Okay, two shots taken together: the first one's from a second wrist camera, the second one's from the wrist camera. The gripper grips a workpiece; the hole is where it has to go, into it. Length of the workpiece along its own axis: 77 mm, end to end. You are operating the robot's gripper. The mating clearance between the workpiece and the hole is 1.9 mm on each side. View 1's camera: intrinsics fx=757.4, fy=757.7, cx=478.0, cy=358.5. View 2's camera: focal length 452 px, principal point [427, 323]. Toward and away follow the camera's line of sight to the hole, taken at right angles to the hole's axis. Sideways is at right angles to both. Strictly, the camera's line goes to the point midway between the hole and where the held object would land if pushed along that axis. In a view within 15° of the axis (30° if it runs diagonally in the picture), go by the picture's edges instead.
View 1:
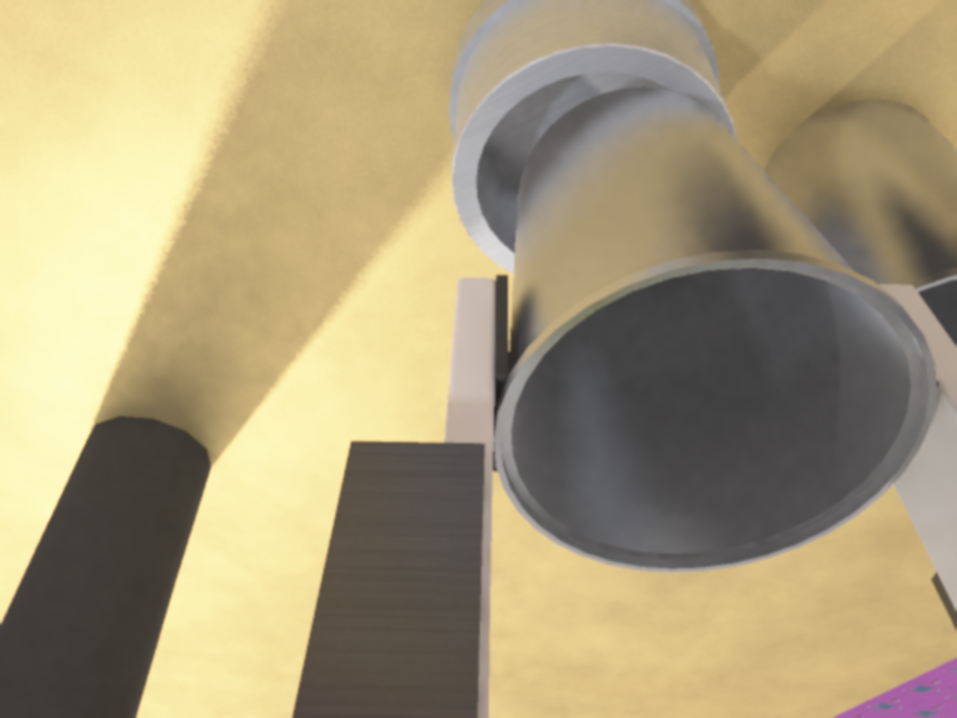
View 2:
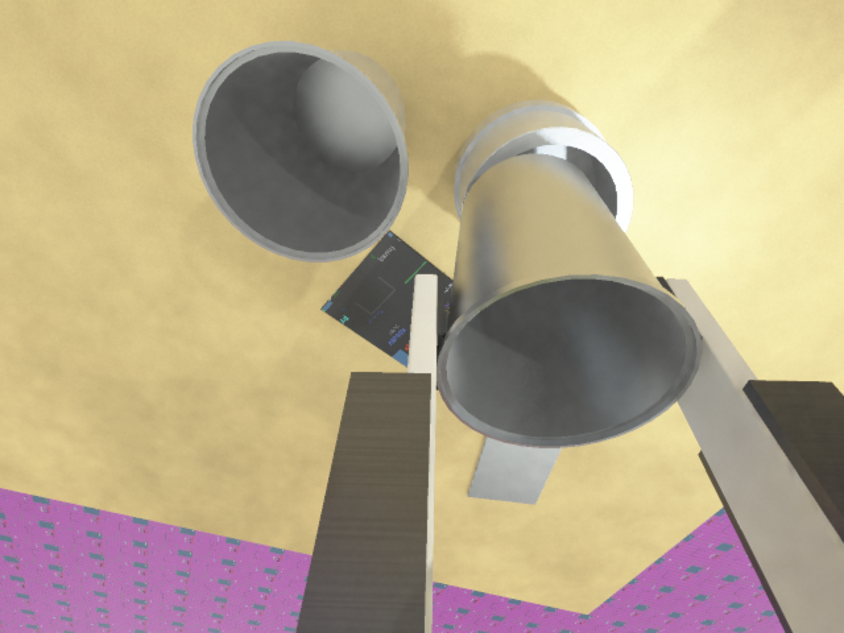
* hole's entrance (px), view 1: [592, 184]
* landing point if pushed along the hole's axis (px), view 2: [525, 215]
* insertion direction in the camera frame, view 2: [0.03, -0.56, 0.83]
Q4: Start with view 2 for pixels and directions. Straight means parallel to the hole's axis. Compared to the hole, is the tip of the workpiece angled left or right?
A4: Right.
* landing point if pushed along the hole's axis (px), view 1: [625, 187]
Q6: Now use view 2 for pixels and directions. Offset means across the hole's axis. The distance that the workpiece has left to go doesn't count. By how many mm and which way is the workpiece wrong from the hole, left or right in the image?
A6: 6 mm left
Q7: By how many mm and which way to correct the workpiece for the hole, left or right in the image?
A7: 6 mm right
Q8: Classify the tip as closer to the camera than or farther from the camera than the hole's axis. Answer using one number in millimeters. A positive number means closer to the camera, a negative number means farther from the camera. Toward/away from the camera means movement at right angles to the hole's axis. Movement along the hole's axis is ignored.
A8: 4
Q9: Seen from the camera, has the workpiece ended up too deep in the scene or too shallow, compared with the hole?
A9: Too shallow
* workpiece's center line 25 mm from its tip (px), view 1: [646, 255]
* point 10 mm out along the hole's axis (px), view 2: [550, 228]
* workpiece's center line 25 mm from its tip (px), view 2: [535, 257]
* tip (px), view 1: [627, 196]
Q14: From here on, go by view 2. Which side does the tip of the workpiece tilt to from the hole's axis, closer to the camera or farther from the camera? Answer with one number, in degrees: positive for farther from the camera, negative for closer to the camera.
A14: -6
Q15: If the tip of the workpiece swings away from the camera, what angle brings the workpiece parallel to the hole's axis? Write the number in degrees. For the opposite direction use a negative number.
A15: 6
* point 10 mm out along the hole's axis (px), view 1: [596, 210]
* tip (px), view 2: [527, 218]
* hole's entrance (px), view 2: [545, 217]
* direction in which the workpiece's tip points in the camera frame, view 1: [0.00, -0.63, 0.78]
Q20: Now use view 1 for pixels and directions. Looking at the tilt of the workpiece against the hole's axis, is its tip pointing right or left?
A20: left
